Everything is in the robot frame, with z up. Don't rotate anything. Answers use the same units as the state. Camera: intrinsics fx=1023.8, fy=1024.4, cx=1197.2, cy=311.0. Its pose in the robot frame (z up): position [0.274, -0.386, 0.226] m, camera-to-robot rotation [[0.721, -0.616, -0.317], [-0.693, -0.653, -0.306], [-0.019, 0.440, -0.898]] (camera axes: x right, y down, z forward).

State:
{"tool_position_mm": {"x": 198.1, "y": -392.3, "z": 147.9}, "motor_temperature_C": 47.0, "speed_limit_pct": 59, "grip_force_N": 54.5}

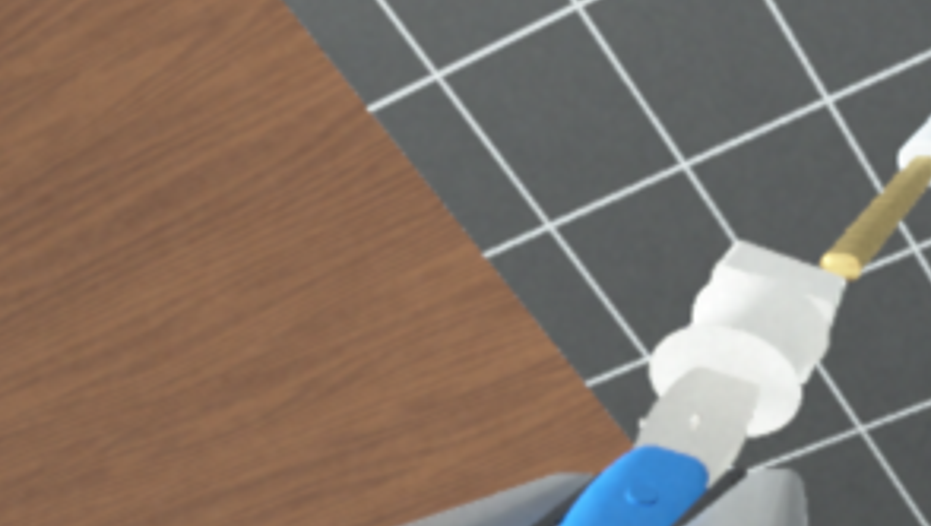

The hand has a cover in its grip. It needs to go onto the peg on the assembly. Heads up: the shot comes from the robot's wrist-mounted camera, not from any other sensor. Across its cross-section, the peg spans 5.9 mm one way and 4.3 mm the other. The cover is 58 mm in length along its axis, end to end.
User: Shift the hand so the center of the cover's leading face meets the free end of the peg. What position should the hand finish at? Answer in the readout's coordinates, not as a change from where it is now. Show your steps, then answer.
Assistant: Now at {"x": 198.1, "y": -392.3, "z": 147.9}
Move by {"x": -2.4, "y": -3.5, "z": -18.5}
x: 198.1 - 2.4 = 195.7
y: -392.3 - 3.5 = -395.8
z: 147.9 - 18.5 = 129.4
Answer: {"x": 195.7, "y": -395.8, "z": 129.4}
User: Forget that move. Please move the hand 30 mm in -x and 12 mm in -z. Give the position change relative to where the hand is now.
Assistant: {"x": -30.0, "y": 0.0, "z": -12.0}
